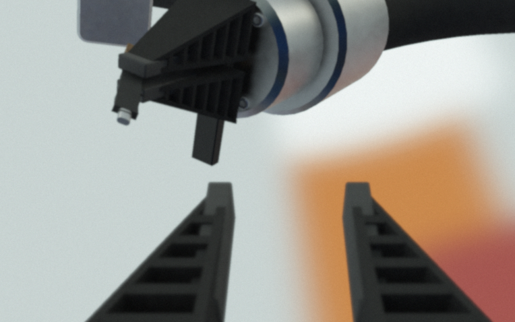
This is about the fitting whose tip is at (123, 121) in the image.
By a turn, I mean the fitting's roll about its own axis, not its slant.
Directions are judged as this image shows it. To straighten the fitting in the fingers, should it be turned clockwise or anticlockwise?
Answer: Anticlockwise
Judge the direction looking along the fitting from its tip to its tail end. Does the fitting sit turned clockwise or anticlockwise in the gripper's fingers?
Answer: Clockwise
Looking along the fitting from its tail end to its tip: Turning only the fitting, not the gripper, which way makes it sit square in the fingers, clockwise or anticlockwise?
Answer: Clockwise
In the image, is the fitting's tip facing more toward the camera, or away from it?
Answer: Toward
